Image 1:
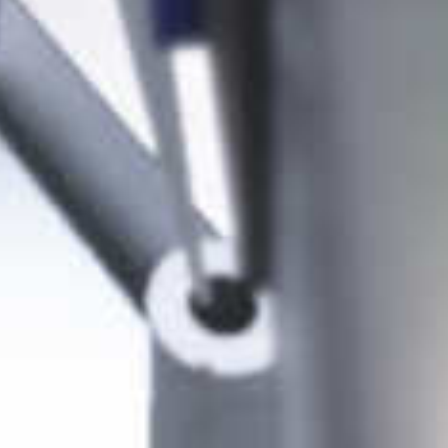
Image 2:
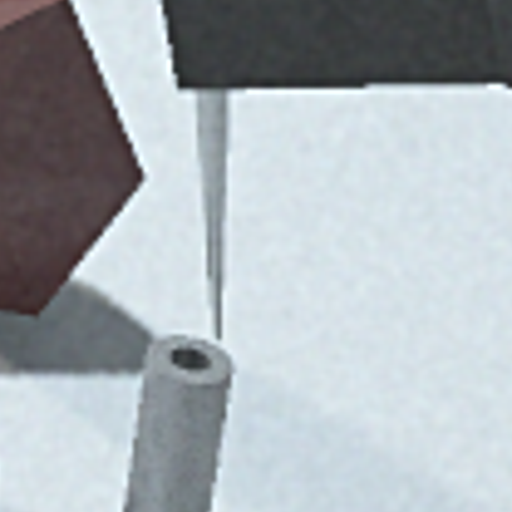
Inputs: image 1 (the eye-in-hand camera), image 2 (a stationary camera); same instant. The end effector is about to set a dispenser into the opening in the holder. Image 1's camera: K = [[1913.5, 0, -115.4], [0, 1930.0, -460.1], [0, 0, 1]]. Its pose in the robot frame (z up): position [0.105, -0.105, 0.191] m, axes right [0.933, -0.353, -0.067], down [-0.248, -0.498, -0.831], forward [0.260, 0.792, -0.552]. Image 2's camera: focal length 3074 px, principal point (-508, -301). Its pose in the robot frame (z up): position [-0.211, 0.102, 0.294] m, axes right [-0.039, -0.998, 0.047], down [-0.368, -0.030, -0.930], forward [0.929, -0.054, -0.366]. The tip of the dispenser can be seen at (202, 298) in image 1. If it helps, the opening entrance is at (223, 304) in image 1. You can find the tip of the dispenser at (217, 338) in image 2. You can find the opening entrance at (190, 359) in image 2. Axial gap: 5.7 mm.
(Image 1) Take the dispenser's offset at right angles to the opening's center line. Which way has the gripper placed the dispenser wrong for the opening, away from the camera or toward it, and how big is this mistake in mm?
Toward the camera, 3.6 mm.
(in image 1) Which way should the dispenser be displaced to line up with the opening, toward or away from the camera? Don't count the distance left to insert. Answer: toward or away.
away
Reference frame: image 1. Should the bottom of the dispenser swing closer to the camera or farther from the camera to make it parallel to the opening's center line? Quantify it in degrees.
6° farther
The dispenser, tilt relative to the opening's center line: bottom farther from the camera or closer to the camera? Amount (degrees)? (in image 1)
6° closer
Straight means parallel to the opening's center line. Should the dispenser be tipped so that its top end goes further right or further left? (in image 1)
right
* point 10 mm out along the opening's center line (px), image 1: (227, 225)
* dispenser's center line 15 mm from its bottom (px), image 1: (172, 155)
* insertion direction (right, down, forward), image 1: [0.07, 0.83, 0.55]
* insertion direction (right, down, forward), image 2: [-0.05, 0.93, 0.37]
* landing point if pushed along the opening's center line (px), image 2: (211, 372)
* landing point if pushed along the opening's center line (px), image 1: (200, 342)
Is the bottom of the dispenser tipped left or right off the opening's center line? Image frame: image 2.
right
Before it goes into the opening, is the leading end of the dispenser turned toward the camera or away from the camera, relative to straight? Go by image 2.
away
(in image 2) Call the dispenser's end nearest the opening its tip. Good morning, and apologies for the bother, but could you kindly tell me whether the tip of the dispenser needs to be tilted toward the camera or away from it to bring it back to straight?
Toward
